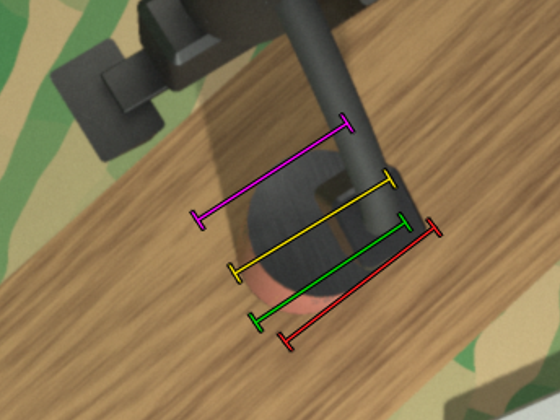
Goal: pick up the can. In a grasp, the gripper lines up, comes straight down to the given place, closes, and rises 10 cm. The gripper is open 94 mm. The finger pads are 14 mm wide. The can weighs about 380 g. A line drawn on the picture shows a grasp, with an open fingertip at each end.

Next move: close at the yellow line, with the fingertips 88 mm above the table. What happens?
It's held firmly, and lifts cleanly.
